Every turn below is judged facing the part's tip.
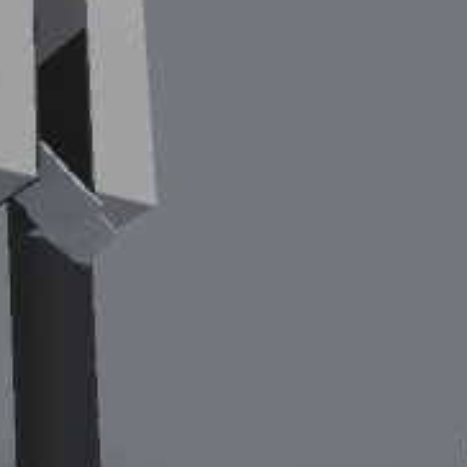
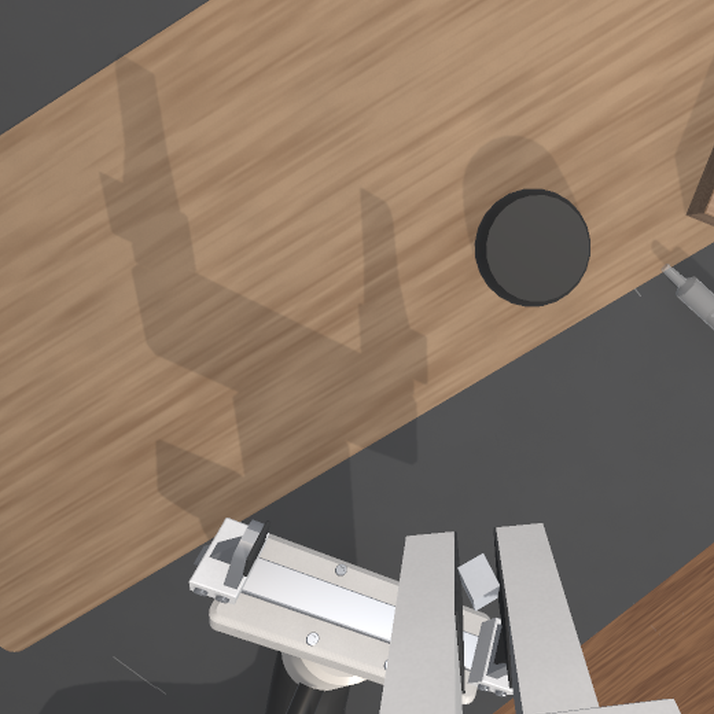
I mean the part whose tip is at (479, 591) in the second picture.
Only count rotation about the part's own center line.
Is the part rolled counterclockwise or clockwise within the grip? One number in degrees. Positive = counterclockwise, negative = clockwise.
-23
